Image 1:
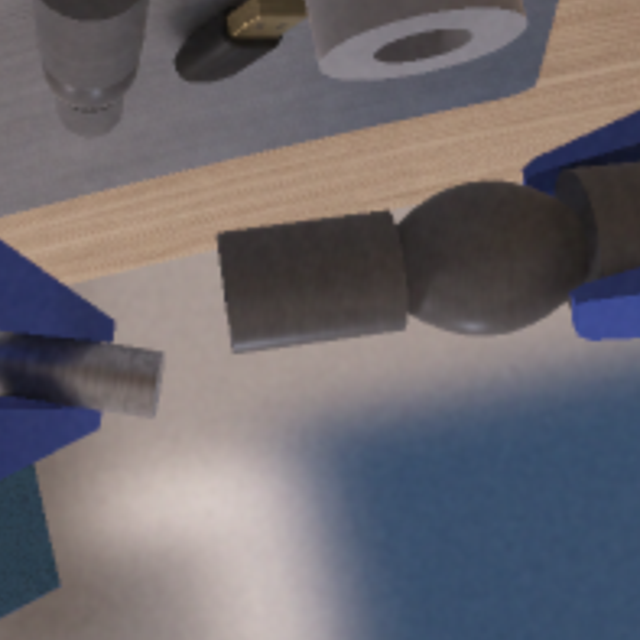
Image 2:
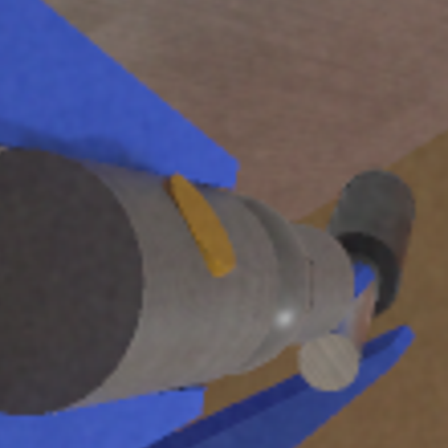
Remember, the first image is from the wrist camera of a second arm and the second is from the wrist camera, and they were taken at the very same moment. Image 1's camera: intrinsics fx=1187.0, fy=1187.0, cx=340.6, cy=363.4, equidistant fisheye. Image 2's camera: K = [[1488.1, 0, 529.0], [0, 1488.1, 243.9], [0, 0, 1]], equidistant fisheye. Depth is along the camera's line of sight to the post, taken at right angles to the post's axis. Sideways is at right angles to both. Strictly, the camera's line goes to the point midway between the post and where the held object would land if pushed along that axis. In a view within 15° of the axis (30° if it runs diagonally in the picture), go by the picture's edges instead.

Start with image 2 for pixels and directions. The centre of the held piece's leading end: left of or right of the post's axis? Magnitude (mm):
Left, 7.1 mm
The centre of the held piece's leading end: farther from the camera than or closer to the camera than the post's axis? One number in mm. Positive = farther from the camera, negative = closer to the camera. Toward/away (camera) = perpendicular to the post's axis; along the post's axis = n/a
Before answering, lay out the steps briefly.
Image 2: leading end at (297, 283), post at (328, 362)
Image 1: leading end at (223, 293), post at (158, 385)
Let g be the gap along the axis, d the offset away from image 2's camera, and s the offset to the right in image 2
s ≈ -7.1 mm
In image 2 it looks -8.1 mm out along the axis: 0.33 g + 0.94 d + 0.05 s = -8.1
In image 1 it looks 5.9 mm out along the axis: 1.0 g - 0.06 d + 0.05 s = 5.9
Solving: g = 5.6 mm, d = -10.2 mm
=> -10.2
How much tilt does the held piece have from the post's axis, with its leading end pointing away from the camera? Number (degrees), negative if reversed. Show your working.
Leading end at (297, 283)
50 mm back along its center line: (158, 283)
If it were straight, that would be at (234, 426)
The difference has a component of 99.2 px closer to the camera
At about 10.25 px/mm, that's 99.2 / 10.25 = 9.7 mm
Its rear end leans asin(9.7 / 50) = 11° that way, so its leading end points farther from the camera
=> 11
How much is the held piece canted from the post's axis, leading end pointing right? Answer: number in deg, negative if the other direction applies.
13
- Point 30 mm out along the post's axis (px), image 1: (414, 425)
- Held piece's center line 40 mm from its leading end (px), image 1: (549, 250)
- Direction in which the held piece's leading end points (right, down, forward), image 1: [-0.99, 0.14, -0.09]
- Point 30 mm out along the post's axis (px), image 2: (302, 446)
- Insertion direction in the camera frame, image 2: [-0.03, -0.24, 0.97]
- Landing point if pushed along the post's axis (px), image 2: (302, 272)
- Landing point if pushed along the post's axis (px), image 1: (176, 286)
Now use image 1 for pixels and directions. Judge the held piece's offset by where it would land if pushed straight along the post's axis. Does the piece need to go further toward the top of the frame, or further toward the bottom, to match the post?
Further toward the bottom
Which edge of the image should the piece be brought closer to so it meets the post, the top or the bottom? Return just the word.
bottom
